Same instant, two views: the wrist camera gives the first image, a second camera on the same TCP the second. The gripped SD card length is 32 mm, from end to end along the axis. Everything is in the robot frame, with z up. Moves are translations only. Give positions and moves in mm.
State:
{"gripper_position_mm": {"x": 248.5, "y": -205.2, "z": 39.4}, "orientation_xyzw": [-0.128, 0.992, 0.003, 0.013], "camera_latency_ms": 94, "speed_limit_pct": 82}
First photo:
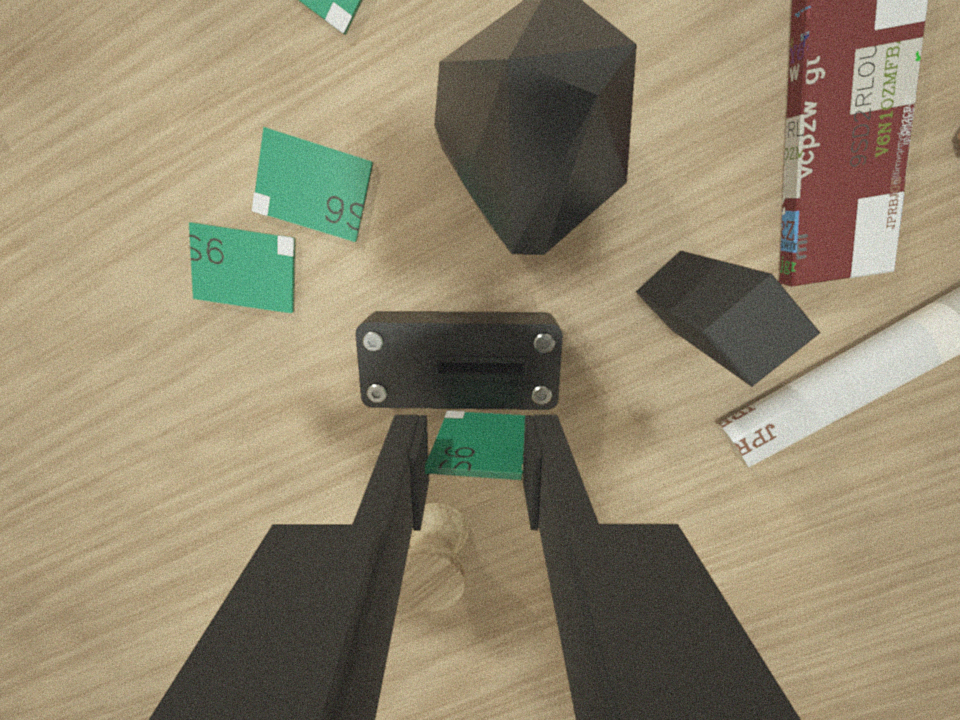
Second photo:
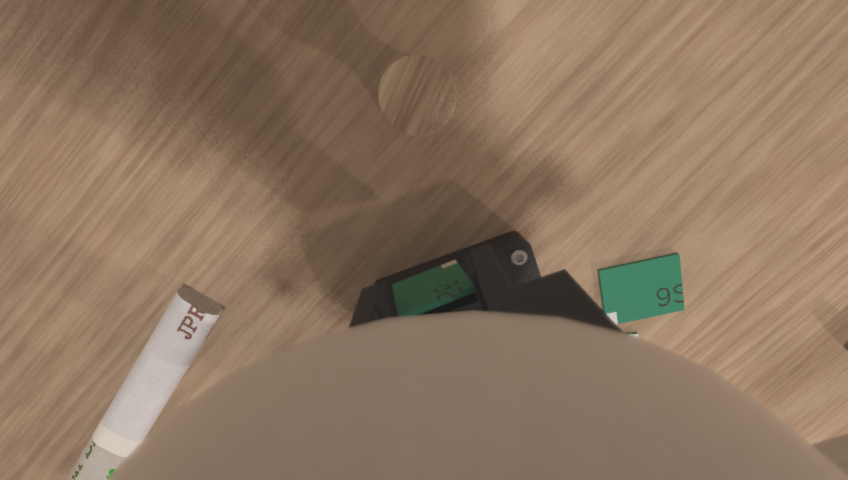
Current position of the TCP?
{"x": 248.5, "y": -205.2, "z": 39.4}
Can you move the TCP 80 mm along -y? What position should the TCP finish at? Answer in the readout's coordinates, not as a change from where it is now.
{"x": 248.5, "y": -285.2, "z": 39.4}
